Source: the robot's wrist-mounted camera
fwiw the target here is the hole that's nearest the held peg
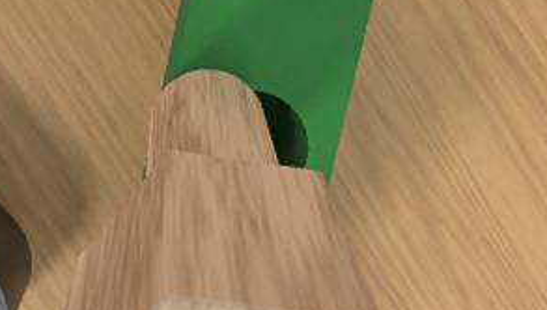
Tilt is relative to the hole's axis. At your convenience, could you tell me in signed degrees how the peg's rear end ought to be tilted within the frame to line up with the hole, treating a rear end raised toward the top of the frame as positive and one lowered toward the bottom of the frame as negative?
+6°
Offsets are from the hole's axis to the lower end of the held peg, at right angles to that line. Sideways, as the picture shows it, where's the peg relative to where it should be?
Too far left
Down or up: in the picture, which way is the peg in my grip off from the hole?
up
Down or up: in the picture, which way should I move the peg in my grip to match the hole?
down
